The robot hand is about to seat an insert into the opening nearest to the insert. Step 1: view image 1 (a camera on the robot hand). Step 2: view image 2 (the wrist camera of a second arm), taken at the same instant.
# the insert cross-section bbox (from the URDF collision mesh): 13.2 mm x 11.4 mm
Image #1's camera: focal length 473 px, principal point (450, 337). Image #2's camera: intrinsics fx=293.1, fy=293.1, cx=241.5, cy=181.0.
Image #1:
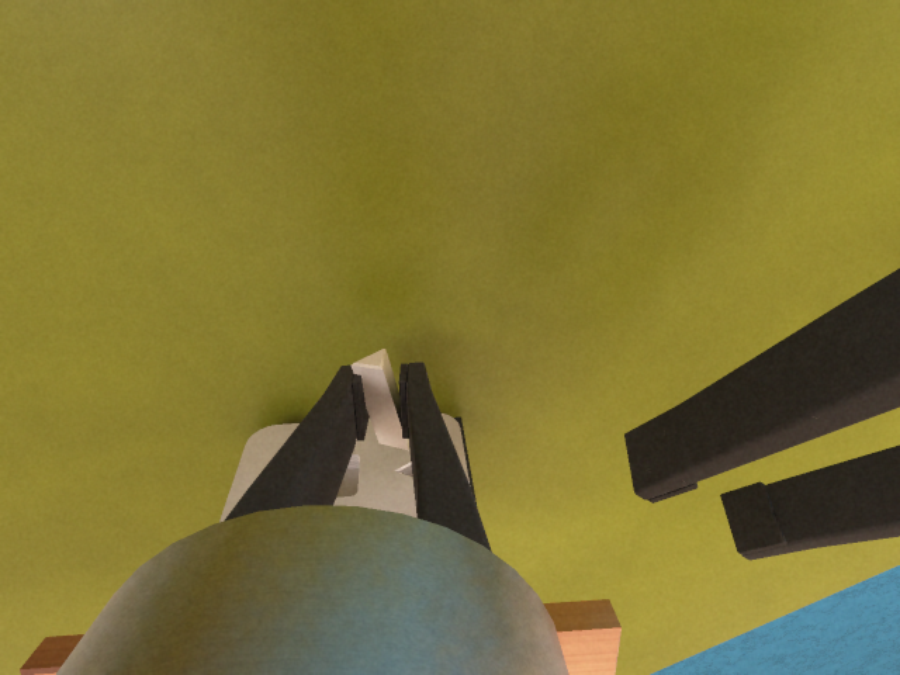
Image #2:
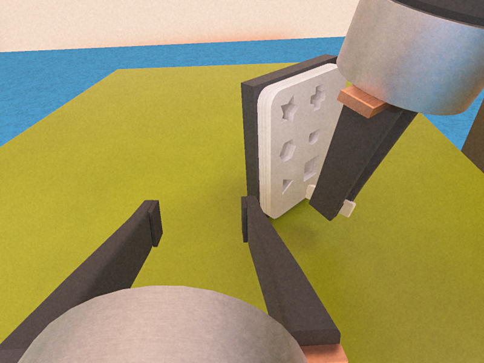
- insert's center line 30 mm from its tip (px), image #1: (378, 376)
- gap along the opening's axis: 17.7 mm
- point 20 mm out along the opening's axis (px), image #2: (305, 194)
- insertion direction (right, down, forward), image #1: [0.01, 0.82, 0.57]
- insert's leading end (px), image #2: (308, 188)
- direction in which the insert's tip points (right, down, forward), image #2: [-0.79, -0.39, 0.47]
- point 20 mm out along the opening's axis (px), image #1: (415, 432)
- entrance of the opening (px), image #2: (286, 184)
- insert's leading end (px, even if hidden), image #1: (399, 441)
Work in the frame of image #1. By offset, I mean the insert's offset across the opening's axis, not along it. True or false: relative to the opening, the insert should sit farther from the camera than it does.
True
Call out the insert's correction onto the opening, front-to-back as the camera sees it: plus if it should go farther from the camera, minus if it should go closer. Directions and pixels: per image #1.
+1.2 mm
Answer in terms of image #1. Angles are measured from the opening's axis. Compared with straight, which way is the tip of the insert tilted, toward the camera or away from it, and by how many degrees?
Toward the camera, 5°
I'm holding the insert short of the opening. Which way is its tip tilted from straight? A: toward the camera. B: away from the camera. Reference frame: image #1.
A
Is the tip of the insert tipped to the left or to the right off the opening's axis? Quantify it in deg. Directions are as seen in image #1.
right, 10 degrees
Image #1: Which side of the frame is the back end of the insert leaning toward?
Left
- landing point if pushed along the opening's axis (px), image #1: (402, 472)
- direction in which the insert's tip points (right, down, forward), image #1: [0.19, 0.85, 0.50]
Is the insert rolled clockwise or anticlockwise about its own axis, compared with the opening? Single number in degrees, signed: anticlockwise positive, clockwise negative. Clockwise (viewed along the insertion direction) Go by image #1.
-2
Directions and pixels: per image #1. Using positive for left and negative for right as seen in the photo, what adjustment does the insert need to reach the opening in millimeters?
-6.2 mm
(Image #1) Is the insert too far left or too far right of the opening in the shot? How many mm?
Left, 6.2 mm
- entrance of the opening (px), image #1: (418, 468)
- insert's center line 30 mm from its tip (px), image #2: (344, 204)
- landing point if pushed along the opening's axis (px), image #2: (291, 180)
